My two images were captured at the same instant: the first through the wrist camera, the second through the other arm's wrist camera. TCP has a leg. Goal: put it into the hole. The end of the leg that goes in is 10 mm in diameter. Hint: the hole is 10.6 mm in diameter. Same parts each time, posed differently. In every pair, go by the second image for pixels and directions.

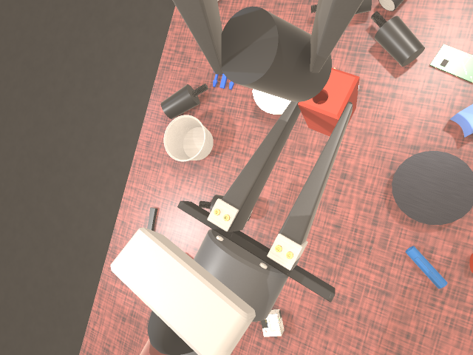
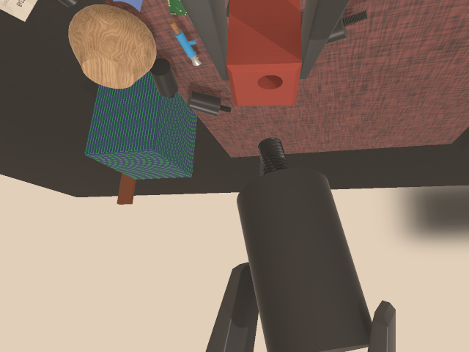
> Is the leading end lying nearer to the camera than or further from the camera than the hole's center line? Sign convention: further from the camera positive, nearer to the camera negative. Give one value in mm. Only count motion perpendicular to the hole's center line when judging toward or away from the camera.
2.4
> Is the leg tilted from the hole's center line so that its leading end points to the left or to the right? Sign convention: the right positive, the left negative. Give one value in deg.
-11
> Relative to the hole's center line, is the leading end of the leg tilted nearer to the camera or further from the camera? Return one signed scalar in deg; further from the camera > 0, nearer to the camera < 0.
18
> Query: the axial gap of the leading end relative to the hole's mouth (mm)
27.4

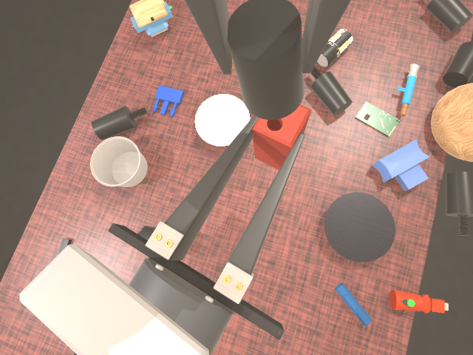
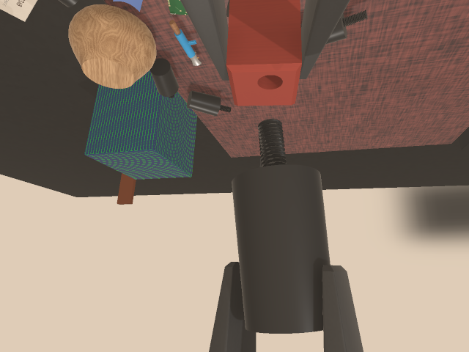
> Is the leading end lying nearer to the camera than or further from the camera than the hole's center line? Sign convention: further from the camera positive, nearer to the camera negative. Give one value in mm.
0.0
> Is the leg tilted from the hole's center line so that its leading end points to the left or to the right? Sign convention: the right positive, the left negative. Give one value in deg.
-5
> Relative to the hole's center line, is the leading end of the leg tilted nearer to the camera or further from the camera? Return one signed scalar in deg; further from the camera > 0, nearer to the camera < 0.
3
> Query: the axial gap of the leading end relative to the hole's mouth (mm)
19.5

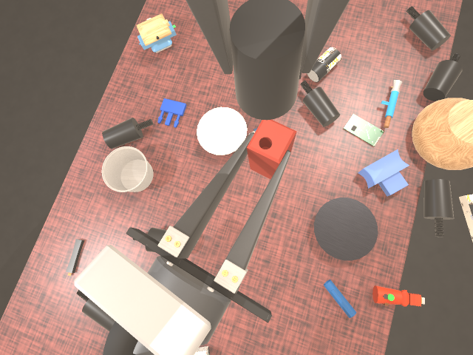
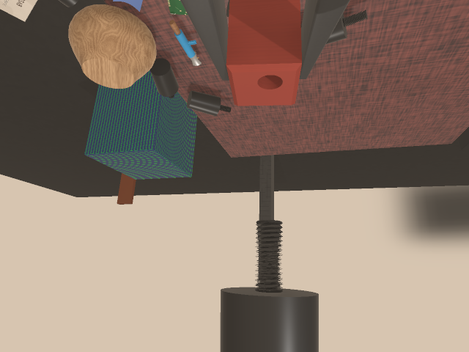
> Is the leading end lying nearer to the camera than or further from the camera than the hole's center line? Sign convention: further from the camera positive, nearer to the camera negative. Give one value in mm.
0.0
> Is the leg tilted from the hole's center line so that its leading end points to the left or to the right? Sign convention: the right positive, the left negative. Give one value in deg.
0
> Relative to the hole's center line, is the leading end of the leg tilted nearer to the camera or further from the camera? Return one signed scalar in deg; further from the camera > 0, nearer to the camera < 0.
0
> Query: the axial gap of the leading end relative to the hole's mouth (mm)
58.5

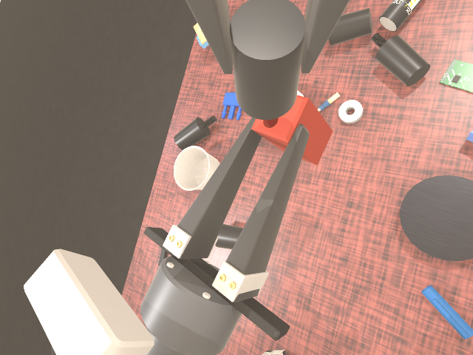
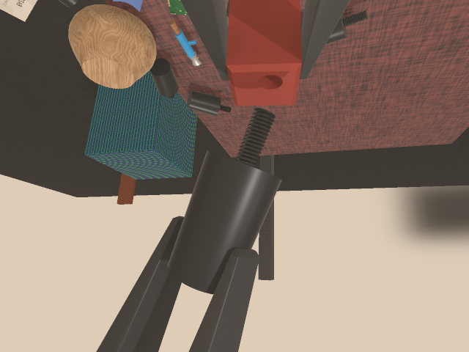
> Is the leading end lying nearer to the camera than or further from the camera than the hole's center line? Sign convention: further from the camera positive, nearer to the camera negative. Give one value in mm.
1.9
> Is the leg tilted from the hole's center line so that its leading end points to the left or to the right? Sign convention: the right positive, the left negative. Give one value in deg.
21
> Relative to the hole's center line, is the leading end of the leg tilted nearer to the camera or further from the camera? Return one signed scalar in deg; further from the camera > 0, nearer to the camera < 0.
-14
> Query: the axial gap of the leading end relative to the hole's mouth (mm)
13.0
